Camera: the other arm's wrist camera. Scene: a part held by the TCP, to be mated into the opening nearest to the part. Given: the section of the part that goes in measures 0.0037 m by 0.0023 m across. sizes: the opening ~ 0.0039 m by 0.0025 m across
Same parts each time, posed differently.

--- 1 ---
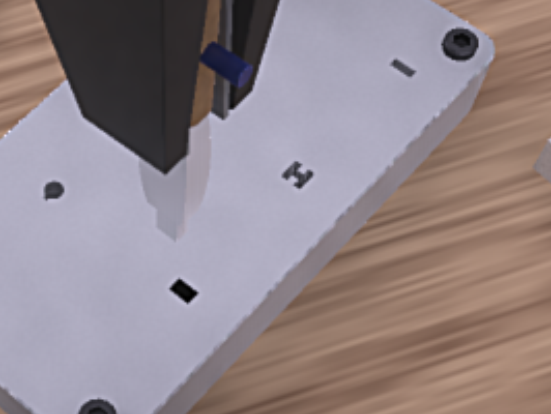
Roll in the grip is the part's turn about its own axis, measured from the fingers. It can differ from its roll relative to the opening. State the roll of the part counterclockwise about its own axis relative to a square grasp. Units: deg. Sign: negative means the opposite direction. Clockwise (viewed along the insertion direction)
0
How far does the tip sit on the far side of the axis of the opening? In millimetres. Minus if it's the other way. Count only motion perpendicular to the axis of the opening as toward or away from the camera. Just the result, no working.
2.3
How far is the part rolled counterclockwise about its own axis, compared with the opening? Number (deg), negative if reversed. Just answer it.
0
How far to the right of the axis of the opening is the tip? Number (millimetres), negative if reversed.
-2.0
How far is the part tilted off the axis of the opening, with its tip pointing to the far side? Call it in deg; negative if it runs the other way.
-1
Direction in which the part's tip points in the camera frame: [0.03, 0.39, 0.92]

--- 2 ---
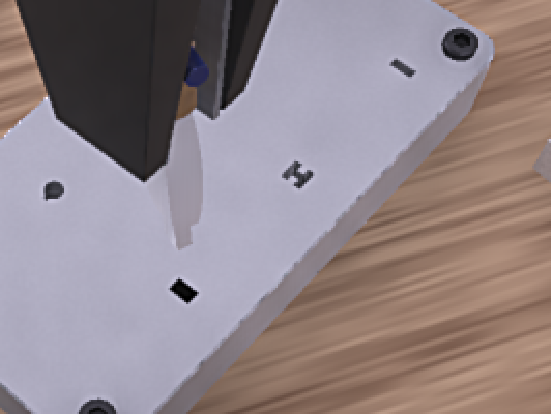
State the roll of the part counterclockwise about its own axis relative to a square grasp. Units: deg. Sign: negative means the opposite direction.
-21
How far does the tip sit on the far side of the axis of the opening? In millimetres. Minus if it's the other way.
-2.7
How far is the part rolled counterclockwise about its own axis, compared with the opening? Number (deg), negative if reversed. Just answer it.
-21
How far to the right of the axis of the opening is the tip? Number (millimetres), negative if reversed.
-1.0
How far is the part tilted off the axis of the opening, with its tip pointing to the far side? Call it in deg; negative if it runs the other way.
-3
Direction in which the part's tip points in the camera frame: [0.12, 0.43, 0.90]

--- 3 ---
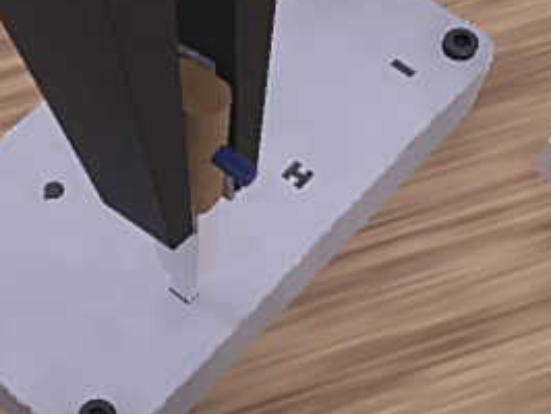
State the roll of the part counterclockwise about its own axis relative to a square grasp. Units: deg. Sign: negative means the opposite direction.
2
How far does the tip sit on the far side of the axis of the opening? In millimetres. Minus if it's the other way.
0.0
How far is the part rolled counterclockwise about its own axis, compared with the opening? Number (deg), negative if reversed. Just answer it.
0
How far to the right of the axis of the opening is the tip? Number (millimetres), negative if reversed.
0.1
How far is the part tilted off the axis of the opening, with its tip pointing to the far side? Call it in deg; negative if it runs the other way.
0
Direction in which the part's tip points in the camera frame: [0.04, 0.37, 0.93]

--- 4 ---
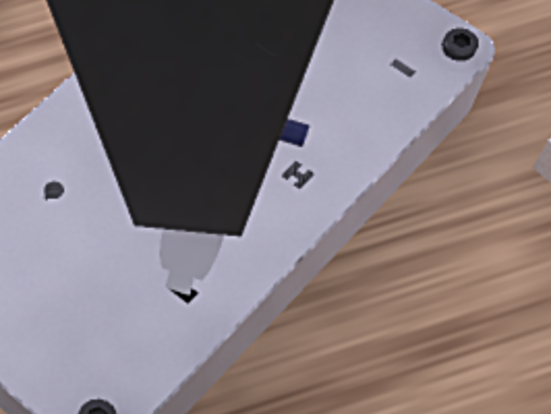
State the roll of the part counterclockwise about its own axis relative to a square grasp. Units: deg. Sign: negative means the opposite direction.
-9
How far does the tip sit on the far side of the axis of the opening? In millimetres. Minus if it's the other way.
-1.9
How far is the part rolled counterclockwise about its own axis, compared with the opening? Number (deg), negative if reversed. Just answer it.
25
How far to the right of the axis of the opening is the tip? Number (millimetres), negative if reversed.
-0.7
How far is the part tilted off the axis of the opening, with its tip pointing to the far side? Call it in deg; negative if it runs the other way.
-2
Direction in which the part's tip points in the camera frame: [-0.08, 0.40, 0.91]

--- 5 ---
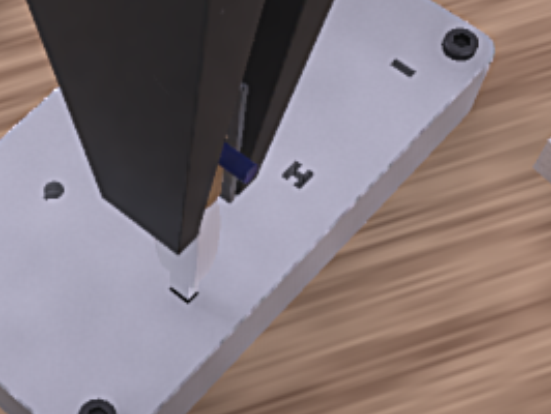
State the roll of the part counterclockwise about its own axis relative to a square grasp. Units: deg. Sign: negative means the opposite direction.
0
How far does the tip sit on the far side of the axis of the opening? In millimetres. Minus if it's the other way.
0.0
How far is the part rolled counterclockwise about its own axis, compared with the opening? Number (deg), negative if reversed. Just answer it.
0
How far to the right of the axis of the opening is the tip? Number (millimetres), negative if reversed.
0.0
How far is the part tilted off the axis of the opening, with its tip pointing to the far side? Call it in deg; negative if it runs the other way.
0
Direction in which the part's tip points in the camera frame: [0.04, 0.37, 0.93]

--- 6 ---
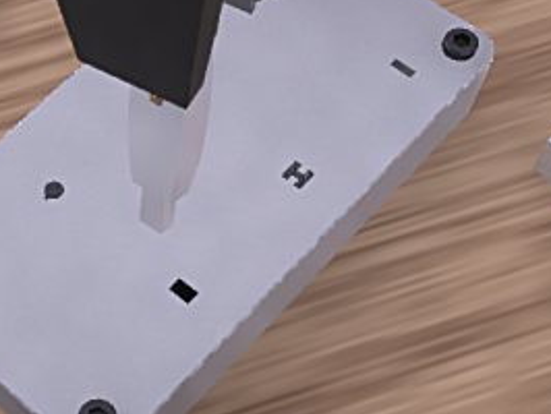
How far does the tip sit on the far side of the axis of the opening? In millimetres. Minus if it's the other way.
-4.9
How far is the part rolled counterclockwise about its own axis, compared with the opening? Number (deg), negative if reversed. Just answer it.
-2
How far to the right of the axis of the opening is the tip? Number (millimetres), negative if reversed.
-4.0
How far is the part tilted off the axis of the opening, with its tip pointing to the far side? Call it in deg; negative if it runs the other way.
-15
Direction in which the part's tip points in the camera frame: [-0.05, 0.60, 0.80]

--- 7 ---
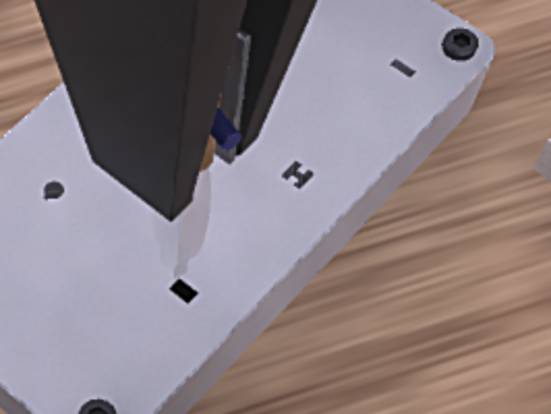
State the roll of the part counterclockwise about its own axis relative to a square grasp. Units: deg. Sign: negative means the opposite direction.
-16
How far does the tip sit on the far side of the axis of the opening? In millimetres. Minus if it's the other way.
0.6
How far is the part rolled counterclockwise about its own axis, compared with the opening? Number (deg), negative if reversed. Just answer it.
-16
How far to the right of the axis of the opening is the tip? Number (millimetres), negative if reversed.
-1.6
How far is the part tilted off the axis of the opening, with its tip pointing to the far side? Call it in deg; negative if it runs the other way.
-2
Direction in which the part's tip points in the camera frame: [0.02, 0.41, 0.91]
